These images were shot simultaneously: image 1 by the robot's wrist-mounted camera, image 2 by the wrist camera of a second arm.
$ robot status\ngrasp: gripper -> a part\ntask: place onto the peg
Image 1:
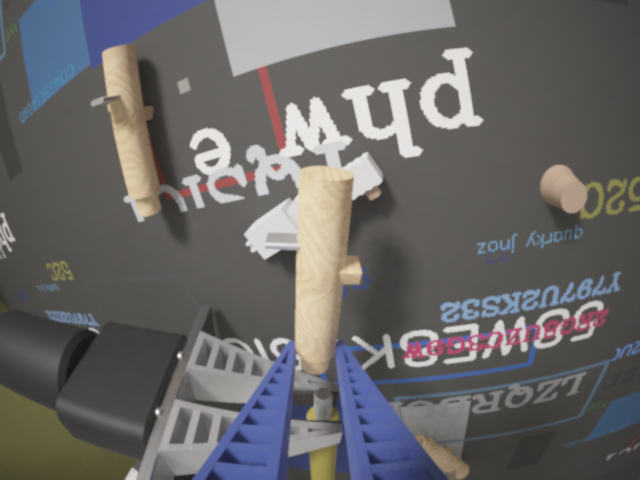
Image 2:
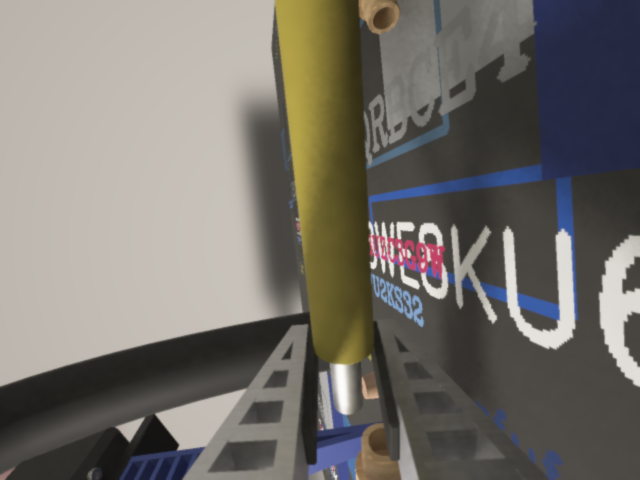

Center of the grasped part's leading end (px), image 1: x=314, y=364
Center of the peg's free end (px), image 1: x=323, y=393
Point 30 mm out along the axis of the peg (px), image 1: x=323, y=346
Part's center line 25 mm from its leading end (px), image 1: x=317, y=321
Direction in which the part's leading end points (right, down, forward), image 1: [-0.07, 0.90, 0.43]
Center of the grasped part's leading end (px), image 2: x=383, y=441
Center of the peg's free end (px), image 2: x=348, y=404
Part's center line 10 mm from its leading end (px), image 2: x=384, y=466
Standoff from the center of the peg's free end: 9.9 mm
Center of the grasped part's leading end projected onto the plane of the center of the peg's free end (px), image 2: x=382, y=412
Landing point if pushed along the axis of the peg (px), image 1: x=314, y=378

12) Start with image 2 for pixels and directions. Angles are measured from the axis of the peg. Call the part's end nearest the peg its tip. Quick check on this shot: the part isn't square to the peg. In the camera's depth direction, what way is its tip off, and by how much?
Toward the camera, 3°

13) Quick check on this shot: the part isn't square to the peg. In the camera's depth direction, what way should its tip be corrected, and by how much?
Away from the camera, 3°

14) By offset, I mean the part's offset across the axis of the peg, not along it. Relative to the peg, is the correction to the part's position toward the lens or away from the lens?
Away from the lens

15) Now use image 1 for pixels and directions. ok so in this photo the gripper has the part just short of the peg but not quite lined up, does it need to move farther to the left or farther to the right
farther to the right

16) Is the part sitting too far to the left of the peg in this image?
Yes
